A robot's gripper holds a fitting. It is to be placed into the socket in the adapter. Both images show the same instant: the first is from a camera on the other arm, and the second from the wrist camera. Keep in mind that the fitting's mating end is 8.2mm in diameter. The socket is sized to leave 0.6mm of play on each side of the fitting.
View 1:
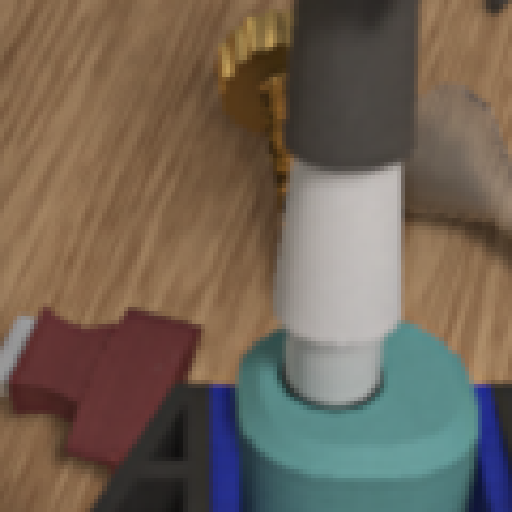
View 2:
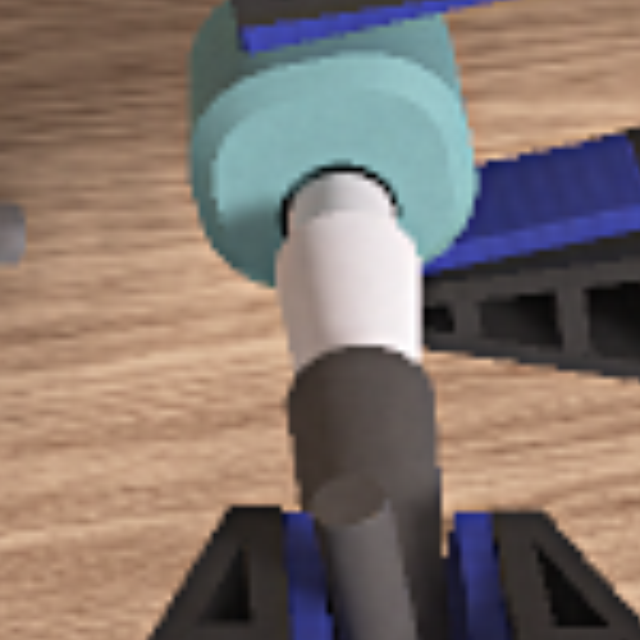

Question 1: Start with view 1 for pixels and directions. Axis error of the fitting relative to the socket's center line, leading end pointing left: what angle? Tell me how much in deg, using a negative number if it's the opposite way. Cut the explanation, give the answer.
0
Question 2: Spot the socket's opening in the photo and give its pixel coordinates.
(331, 376)
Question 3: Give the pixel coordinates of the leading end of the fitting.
(332, 376)
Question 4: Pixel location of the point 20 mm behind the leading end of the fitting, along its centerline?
(345, 178)
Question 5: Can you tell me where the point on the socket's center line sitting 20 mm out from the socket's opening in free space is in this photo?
(345, 179)
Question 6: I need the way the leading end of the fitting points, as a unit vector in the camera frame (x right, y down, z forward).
[0.00, 0.80, 0.61]
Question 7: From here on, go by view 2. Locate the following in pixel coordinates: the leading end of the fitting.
(340, 215)
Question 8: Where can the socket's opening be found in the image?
(338, 215)
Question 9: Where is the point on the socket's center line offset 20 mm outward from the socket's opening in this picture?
(354, 371)
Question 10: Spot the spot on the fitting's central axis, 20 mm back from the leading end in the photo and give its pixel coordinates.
(357, 373)
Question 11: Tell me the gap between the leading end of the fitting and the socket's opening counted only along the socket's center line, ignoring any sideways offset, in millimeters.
0
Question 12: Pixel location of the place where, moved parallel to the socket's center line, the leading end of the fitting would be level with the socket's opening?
(340, 214)
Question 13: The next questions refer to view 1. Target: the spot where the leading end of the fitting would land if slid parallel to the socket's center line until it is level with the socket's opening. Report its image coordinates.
(332, 377)
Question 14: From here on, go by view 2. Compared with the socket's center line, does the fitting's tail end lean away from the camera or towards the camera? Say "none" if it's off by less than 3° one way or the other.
none
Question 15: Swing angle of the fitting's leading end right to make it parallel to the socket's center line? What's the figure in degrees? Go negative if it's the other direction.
0
